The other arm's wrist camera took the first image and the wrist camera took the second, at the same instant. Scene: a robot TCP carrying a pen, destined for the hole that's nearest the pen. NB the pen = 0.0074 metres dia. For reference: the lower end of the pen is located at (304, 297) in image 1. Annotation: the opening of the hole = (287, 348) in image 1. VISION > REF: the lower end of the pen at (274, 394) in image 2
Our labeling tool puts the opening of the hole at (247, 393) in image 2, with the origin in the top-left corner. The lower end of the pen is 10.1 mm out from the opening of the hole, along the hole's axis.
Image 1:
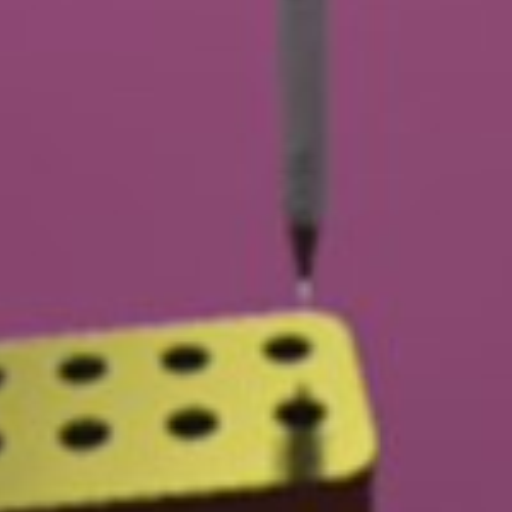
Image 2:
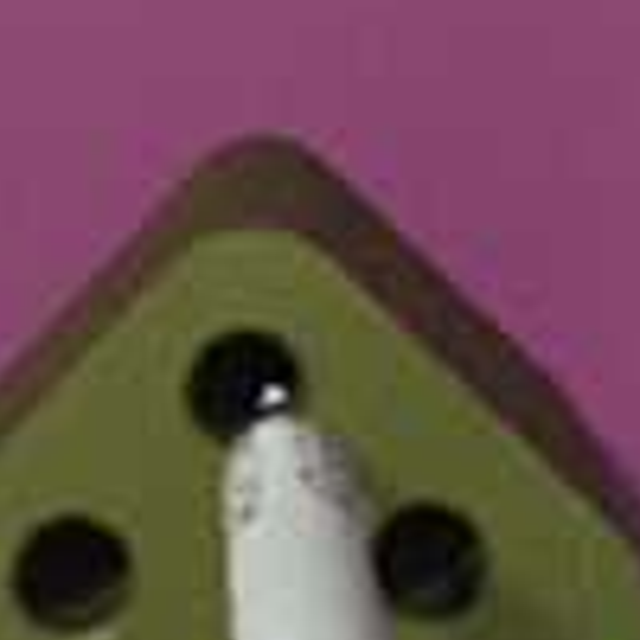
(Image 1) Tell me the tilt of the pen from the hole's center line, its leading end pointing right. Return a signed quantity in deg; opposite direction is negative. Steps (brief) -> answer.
Leading end at (304, 297)
50 mm back along its center line: (301, 30)
If it were straight, that would be at (296, 19)
The difference has a component of 4.8 px right
At about 6.81 px/mm, that's 4.8 / 6.81 = 0.7 mm
Its tail end leans asin(0.7 / 50) = 1° that way, so its leading end points left
Answer: -1
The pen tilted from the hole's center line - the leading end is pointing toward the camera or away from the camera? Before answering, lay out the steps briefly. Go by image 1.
Leading end at (304, 297)
50 mm back along its center line: (301, 30)
If it were straight, that would be at (296, 19)
The difference has a component of 9.9 px toward the camera
At about 3.01 px/mm, that's 9.9 / 3.01 = 3.3 mm
Its tail end leans asin(3.3 / 50) = 4° that way, so its leading end points away from the camera
Answer: Away
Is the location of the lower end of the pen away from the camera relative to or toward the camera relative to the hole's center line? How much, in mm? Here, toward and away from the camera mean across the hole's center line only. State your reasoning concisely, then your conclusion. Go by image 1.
Image 1: leading end at (304, 297), hole at (287, 348)
Image 2: leading end at (274, 394), hole at (247, 393)
Let g be the gap along the axis, d the offset away from image 1's camera, and s the offset to the right in image 1
s ≈ 3.1 mm
In image 1 it looks 8.4 mm out along the axis: 0.8 g + 0.6 d = 8.4
In image 2 it looks -0.1 mm out along the axis: 0.25 g - 0.68 d - 0.69 s = -0.1
Solving: g = 10.0 mm, d = 0.7 mm
Answer: Away, 0.7 mm
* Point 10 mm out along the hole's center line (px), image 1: (285, 300)
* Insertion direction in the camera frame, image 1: [0.07, 0.77, 0.64]
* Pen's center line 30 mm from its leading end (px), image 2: (298, 559)
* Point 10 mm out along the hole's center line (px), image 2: (243, 431)
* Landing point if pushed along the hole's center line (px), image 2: (275, 357)
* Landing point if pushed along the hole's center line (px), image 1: (305, 346)
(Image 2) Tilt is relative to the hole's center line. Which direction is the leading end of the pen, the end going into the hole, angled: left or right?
left
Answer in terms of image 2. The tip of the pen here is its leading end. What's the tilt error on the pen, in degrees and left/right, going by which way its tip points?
3° left
